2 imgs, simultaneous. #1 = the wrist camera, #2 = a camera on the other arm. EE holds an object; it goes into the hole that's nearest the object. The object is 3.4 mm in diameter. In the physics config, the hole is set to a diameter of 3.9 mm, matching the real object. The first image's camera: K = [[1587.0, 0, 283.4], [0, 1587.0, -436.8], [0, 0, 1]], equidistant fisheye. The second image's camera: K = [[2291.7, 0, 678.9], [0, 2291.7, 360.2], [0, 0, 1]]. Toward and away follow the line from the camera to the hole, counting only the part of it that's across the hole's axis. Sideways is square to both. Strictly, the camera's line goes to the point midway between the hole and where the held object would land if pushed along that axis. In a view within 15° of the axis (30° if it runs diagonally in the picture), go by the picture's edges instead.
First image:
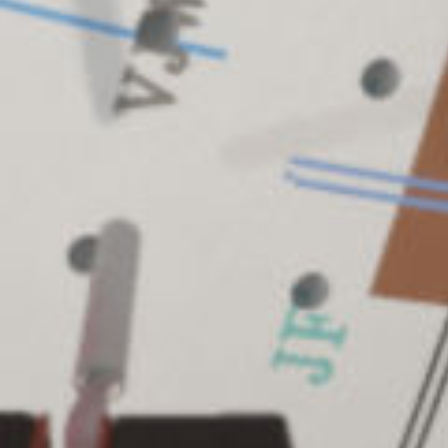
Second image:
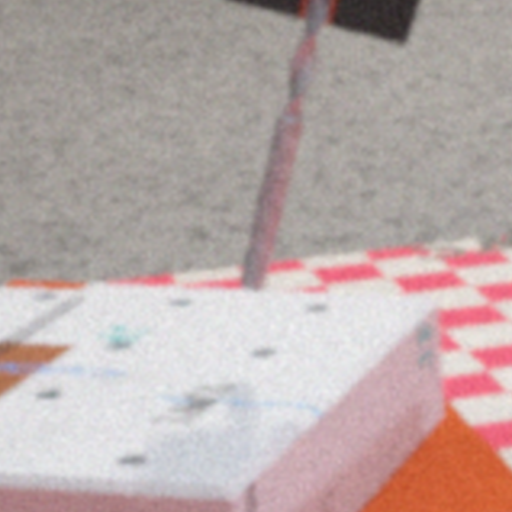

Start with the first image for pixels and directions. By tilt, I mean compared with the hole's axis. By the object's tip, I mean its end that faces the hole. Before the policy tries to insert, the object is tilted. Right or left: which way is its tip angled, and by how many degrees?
Right, 15 degrees
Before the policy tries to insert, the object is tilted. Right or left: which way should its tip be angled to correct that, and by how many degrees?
Left, 15 degrees
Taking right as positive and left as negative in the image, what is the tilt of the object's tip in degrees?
15°
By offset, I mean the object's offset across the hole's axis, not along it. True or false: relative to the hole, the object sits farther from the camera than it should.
False
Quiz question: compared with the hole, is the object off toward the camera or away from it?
Toward it
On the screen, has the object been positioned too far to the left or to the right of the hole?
It has been positioned too far to the right.
